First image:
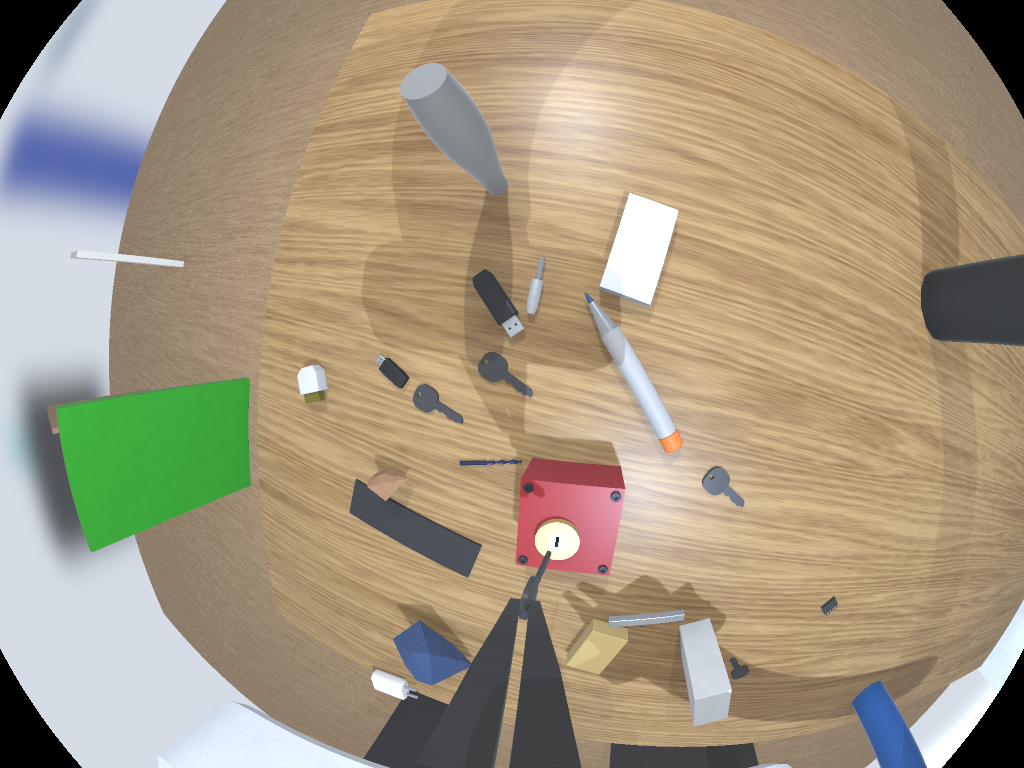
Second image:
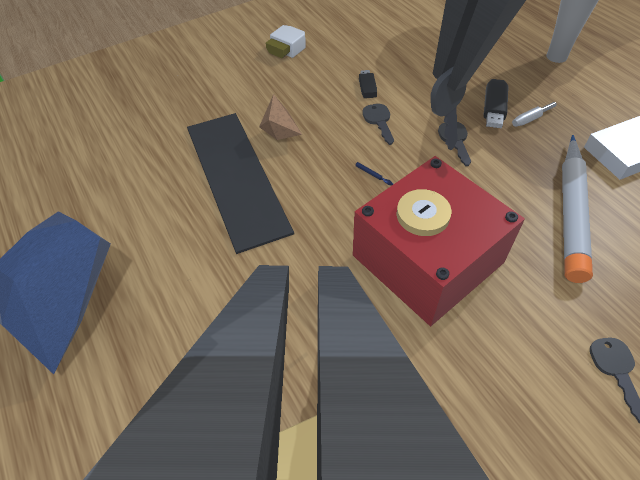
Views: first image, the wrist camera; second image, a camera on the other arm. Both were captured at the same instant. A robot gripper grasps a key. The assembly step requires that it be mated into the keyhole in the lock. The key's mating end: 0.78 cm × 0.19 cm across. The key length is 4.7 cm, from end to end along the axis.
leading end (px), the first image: [549, 552]
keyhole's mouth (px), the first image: [557, 541]
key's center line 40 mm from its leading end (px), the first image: [526, 602]
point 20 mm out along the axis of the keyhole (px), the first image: [553, 557]
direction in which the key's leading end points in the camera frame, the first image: [0.35, -0.25, 0.90]
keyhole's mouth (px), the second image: [424, 209]
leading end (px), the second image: [451, 148]
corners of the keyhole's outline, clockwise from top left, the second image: [417, 211], [427, 204], [430, 206], [420, 214]
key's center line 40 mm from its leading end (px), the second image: [448, 86]
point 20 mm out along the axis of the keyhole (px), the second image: [429, 185]
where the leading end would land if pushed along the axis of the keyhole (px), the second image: [439, 194]
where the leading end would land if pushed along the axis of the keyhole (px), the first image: [556, 523]

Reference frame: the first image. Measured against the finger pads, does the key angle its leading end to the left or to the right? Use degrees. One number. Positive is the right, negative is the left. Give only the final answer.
14.2

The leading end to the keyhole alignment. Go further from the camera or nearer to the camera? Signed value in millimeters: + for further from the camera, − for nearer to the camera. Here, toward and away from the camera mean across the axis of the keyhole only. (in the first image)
14.4

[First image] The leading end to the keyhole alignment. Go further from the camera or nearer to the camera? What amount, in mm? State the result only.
further, 14.4 mm

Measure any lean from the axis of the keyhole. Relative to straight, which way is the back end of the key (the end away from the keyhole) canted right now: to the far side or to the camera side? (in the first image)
Far side

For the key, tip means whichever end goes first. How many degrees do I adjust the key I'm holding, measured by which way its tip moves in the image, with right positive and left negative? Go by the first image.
-6.8°

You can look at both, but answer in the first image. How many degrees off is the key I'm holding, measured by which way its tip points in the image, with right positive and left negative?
6.8°

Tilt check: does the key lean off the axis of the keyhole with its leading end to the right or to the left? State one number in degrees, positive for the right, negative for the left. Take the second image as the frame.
11.2

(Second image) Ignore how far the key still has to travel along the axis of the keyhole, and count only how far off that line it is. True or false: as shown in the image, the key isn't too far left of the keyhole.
True

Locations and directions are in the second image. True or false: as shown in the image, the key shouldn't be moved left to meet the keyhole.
False
